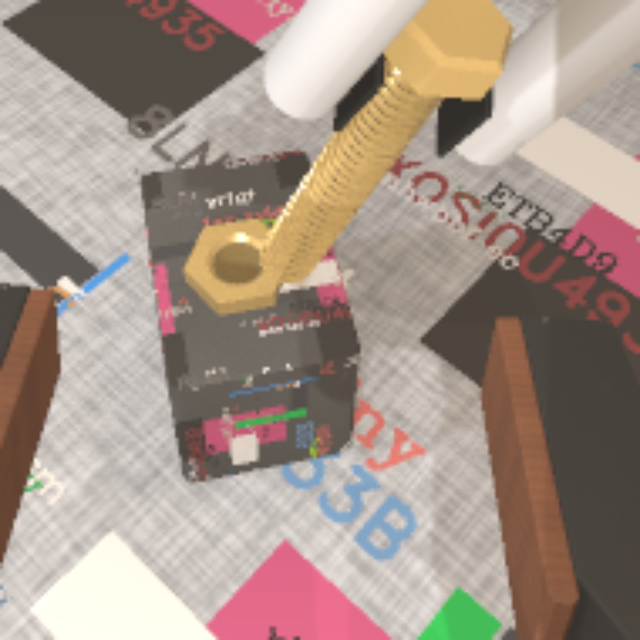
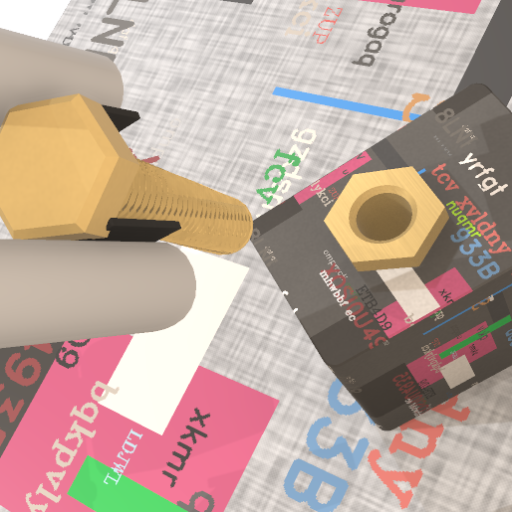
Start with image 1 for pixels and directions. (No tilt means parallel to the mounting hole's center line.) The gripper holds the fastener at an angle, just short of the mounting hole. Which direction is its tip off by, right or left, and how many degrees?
Left, 20 degrees
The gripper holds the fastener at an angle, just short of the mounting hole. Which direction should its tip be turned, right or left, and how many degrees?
Right, 20 degrees
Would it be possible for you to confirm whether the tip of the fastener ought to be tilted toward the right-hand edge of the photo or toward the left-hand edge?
It ought to be tilted toward the right-hand edge.
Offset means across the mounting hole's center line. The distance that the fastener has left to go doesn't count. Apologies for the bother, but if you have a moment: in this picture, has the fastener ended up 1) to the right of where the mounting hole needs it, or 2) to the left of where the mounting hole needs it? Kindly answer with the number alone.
1
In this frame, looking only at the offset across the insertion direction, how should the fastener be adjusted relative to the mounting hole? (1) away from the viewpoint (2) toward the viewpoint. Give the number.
1
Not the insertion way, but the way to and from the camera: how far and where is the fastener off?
28 mm too close to the camera
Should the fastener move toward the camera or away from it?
away
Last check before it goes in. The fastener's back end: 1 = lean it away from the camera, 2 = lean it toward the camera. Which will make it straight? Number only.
1
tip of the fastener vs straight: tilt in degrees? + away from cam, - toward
+6°
